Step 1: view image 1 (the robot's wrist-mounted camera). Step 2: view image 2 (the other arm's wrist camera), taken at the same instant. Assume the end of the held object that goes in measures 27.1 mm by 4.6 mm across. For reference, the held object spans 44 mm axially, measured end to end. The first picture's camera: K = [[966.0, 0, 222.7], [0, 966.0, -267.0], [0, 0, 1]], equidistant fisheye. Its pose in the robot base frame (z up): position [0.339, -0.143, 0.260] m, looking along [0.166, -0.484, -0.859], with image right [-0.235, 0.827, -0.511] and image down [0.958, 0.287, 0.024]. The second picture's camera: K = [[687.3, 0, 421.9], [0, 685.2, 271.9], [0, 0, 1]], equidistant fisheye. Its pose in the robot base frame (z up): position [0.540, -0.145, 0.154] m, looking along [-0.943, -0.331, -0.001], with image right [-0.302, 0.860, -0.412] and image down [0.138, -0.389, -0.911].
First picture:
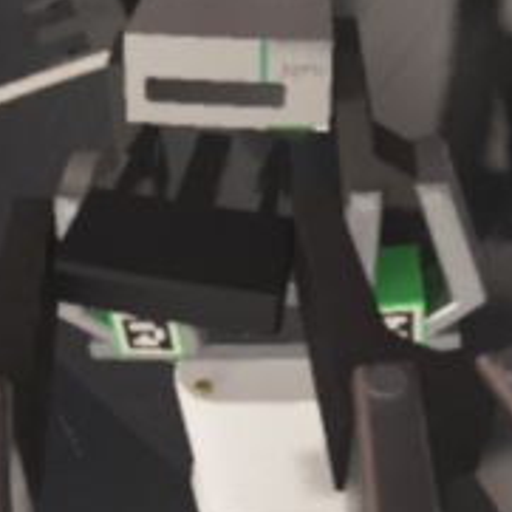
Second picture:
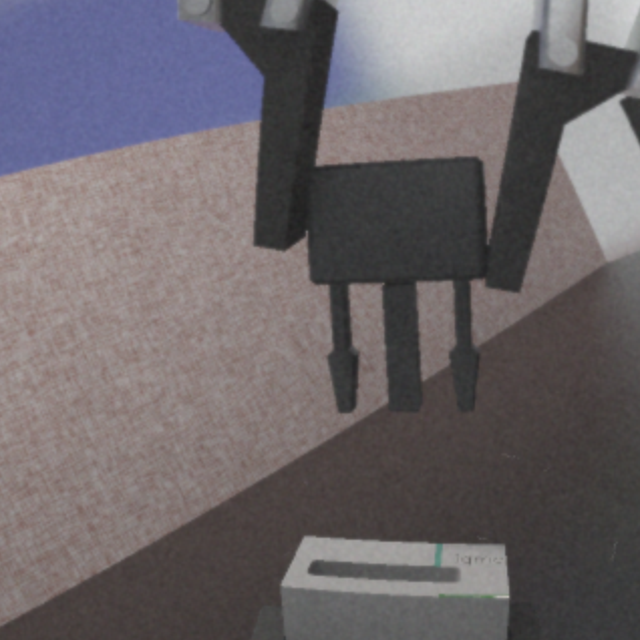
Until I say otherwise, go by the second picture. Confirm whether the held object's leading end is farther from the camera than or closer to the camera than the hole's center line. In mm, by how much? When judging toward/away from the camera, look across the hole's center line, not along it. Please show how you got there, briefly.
The second picture: tip at [406, 409], hole at [384, 572]
The first picture: tip at [216, 143], hole at [214, 93]
Let g be the gap along the axis, d the offset away from the second picture's camera, and s the offset to the right in the second picture
s ≈ 4.2 mm
In the second picture it looks 29.1 mm out along the axis: 0.86 g + 0.52 d - 0.01 s = 29.1
In the first picture it looks 8.3 mm out along the axis: 0.47 g - 0.84 d - 0.27 s = 8.3
Solving: g = 30.4 mm, d = 5.8 mm
Answer: Farther, 5.8 mm
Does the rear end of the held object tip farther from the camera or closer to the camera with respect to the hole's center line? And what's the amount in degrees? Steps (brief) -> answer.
If it were straight, the held object would be seen about 72° from end-on
It's seen about 73° from end-on
Its rear end leans 73 - 72 = 1° farther from the camera, so its tip points closer to the camera
Answer: Farther, 1°
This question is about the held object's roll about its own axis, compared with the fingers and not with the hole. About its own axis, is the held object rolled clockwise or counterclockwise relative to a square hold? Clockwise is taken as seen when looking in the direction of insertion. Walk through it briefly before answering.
Across its tip, its midline runs from [340, 409] to [474, 408]
Square in the fingers, that would run from [339, 410] to [474, 406]
So it's rolled about 4° clockwise
Answer: Clockwise
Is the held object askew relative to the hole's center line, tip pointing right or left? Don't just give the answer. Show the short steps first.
Tip at [406, 409]
30 mm back along its center line: [397, 242]
If it were straight, that would be at [406, 242]
The difference has a component of 9.4 px left
At about 5.79 px/mm, that's 9.4 / 5.79 = 1.6 mm
Its rear end leans asin(1.6 / 30) = 3° that way, so its tip points right
Answer: Right
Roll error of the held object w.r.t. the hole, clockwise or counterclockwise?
Clockwise
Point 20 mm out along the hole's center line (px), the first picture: [202, 142]
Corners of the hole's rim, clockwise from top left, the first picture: [143, 76], [286, 82], [286, 108], [144, 101]
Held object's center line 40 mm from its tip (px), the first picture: [167, 287]
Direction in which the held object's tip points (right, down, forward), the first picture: [0.15, -0.10, 0.98]
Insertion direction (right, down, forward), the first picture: [0.10, -0.11, 0.99]
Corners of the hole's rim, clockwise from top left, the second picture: [312, 559], [461, 566], [460, 583], [305, 574]
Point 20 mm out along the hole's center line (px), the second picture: [382, 475]
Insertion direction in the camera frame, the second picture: [-0.01, 0.99, 0.11]
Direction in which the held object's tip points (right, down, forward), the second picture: [0.05, 0.99, 0.10]
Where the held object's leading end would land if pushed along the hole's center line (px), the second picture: [406, 556]
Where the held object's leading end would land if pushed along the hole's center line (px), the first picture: [232, 65]
